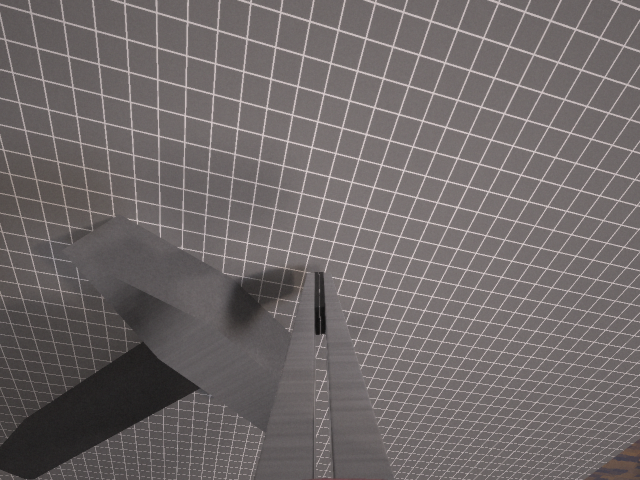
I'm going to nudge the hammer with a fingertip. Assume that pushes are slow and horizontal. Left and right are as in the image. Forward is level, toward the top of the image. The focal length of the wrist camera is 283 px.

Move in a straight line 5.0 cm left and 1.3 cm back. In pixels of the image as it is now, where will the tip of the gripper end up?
(201, 310)

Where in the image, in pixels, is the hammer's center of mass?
(217, 347)

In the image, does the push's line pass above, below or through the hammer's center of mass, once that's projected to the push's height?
Above it

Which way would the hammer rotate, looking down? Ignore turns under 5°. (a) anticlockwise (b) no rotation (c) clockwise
a
